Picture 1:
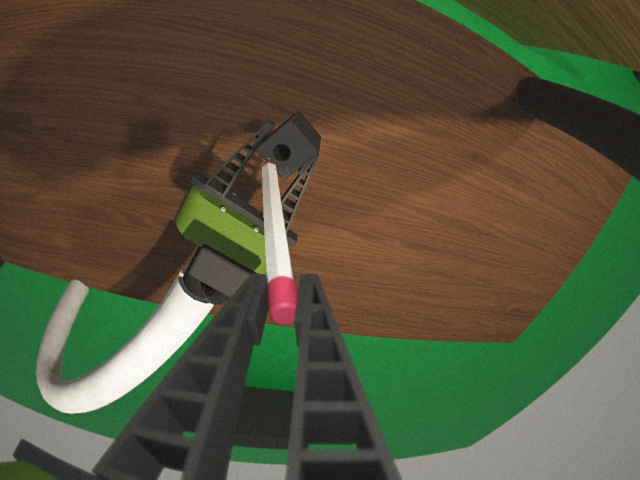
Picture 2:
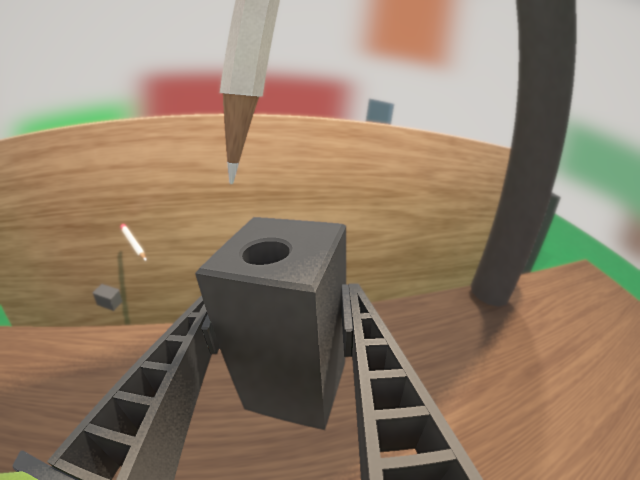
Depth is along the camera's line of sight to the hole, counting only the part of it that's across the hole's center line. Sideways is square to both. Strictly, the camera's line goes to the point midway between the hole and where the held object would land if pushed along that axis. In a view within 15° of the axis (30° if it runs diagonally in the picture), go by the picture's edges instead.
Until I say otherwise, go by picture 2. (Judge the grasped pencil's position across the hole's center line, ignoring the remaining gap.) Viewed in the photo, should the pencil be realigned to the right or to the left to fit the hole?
Right

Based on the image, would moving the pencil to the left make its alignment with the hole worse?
Yes

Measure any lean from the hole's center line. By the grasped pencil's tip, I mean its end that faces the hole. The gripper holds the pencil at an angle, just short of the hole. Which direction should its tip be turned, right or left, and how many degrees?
Right, 12.5 degrees
